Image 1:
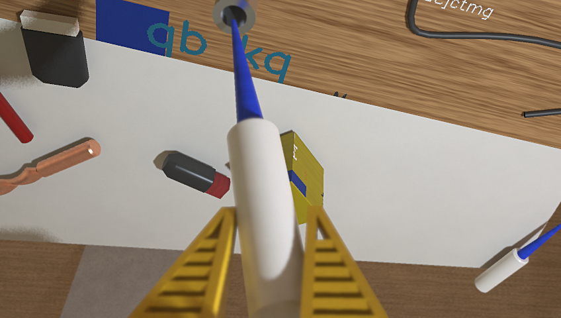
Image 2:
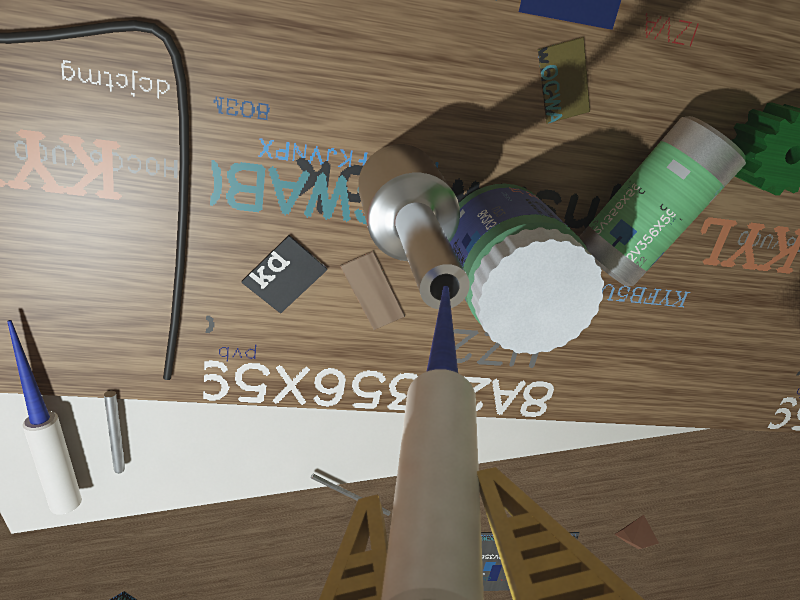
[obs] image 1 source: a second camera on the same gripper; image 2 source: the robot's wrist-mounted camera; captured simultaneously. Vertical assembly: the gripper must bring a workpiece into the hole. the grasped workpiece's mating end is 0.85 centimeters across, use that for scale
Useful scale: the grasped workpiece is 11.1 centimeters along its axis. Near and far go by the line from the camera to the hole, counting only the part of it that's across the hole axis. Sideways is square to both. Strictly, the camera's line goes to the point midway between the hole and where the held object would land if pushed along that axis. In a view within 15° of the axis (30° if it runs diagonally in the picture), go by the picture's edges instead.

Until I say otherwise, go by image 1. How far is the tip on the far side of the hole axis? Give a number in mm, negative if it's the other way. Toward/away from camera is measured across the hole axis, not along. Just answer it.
0.6
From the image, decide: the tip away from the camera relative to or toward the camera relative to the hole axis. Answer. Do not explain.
away
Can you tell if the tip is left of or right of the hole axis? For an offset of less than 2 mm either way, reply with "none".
none
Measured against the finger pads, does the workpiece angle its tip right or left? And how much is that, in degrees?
left, 12°
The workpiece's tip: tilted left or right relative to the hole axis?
left
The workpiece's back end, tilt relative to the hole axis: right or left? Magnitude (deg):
right, 13°
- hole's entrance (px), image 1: (233, 16)
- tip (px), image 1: (233, 21)
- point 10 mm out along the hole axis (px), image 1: (230, 33)
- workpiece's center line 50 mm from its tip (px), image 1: (250, 123)
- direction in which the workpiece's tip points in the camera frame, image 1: [-0.16, -0.76, 0.63]
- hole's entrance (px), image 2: (444, 287)
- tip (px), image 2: (445, 288)
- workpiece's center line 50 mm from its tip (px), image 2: (441, 384)
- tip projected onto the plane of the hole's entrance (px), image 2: (444, 285)
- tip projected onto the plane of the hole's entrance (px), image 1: (234, 18)
